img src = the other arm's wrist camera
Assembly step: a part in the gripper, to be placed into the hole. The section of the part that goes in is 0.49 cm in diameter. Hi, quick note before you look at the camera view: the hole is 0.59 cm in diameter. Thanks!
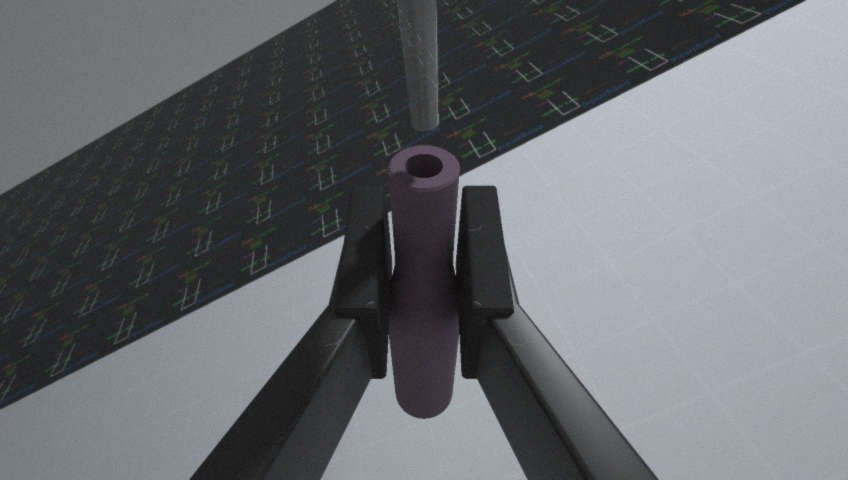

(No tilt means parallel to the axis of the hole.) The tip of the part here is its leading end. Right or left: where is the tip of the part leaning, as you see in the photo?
right
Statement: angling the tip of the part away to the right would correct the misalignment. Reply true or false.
false
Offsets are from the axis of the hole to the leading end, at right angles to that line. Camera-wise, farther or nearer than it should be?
Farther
